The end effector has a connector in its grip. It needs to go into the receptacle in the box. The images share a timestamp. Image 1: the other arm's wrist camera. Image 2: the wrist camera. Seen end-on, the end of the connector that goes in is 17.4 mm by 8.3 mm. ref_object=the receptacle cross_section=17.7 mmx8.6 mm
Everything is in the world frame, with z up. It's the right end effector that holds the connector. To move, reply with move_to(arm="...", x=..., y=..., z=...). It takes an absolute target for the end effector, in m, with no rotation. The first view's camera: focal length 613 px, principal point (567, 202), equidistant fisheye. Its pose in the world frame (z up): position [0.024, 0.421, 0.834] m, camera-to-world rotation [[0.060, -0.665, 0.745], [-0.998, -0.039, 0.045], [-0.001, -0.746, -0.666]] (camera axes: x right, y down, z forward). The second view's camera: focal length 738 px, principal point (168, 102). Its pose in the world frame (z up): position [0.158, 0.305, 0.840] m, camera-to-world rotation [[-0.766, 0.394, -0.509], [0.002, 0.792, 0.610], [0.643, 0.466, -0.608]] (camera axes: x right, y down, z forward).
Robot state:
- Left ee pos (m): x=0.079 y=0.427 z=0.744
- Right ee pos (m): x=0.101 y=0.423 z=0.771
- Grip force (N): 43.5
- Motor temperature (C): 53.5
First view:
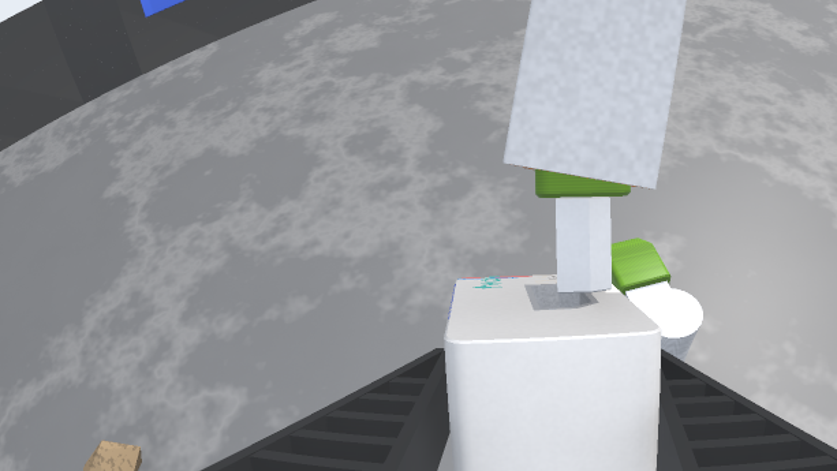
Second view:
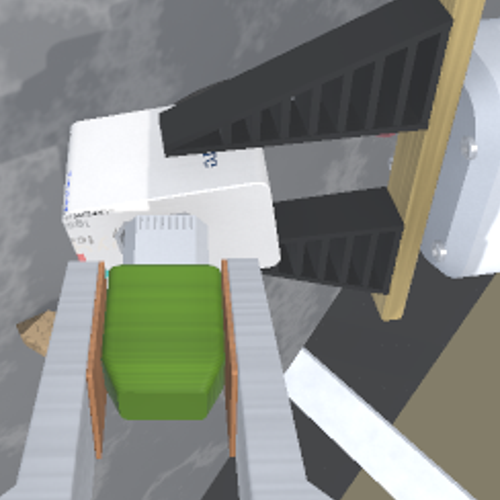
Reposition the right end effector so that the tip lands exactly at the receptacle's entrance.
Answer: move_to(arm="right", x=0.101, y=0.427, z=0.768)
